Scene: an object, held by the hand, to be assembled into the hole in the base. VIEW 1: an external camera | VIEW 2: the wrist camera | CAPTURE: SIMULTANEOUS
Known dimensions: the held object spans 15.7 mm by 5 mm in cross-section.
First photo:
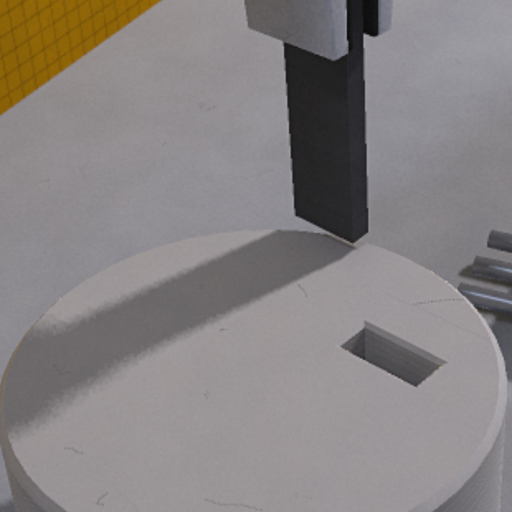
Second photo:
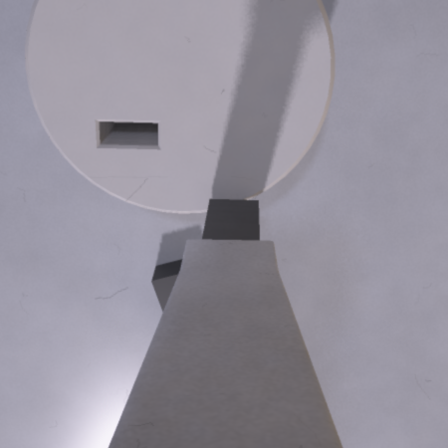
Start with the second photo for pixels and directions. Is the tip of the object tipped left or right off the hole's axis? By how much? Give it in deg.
1° right

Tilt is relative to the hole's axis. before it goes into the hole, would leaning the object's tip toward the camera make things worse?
no

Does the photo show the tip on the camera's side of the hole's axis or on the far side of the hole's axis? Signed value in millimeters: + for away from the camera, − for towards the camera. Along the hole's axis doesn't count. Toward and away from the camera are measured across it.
13.2

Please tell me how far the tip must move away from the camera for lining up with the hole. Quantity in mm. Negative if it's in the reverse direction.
-13.2

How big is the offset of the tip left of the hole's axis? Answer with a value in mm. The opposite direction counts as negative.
-37.7

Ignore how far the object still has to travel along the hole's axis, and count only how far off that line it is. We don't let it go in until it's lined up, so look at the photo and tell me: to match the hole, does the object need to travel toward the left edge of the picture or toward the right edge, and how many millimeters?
Toward the left edge, 37.7 mm
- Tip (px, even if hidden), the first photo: (331, 227)
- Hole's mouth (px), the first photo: (389, 352)
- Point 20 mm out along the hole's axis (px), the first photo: (389, 266)
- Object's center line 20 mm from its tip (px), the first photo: (327, 146)
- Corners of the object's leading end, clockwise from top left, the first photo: (301, 218), (311, 211), (362, 235), (352, 243)
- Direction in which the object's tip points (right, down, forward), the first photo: [0.02, 0.77, 0.64]
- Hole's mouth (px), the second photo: (128, 134)
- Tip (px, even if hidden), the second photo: (234, 205)
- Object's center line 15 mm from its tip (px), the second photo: (232, 223)
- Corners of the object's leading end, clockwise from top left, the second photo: (212, 200), (255, 201), (255, 211), (212, 209)
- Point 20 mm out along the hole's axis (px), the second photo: (116, 154)
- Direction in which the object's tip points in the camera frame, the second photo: [0.00, -0.30, 0.95]
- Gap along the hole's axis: 1.8 mm
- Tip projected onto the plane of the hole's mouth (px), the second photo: (234, 203)
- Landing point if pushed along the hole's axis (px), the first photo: (331, 234)

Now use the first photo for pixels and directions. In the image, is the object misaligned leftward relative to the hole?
Yes
